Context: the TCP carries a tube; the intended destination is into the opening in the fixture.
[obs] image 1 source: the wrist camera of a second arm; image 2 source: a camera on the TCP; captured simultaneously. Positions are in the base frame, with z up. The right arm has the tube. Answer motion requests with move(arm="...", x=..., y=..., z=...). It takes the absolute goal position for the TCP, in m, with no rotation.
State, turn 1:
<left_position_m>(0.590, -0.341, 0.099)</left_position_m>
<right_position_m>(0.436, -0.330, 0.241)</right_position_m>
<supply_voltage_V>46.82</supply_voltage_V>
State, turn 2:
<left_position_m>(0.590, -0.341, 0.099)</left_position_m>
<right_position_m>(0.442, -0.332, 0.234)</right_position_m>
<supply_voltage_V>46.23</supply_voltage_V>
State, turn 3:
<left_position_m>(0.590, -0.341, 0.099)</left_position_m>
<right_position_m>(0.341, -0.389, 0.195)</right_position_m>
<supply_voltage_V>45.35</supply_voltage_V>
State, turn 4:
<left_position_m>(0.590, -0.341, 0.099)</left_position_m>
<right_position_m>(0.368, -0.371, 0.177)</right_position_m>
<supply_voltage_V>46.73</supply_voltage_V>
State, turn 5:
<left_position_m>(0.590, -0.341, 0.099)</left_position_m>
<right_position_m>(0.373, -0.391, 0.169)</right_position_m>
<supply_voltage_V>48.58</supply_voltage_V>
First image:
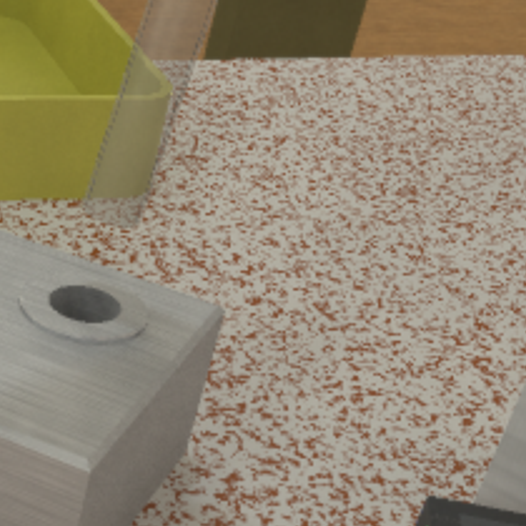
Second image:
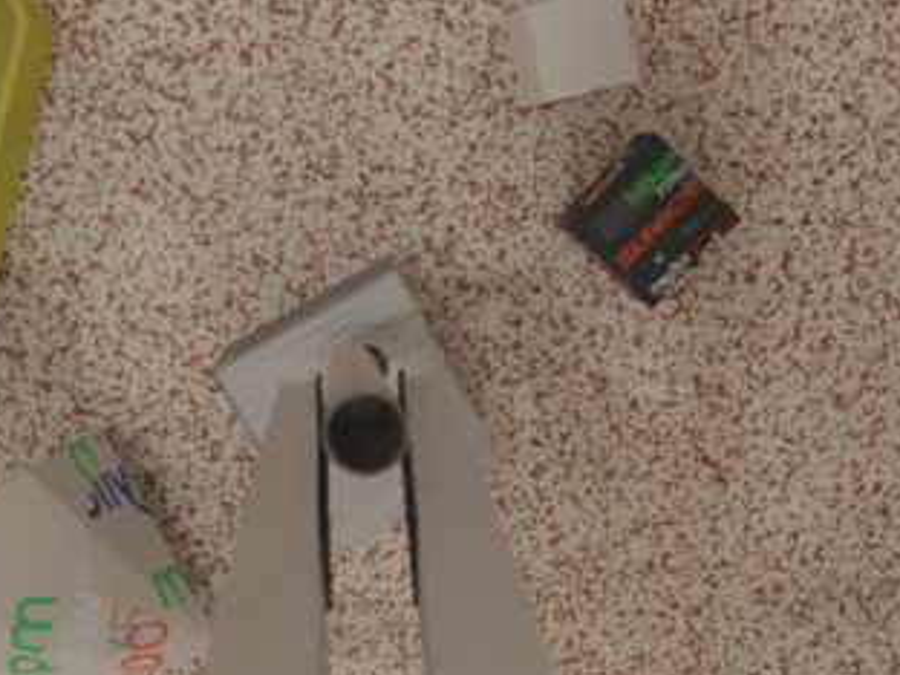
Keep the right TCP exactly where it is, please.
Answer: move(arm="right", x=0.373, y=-0.391, z=0.169)
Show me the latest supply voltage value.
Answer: 48.58 V
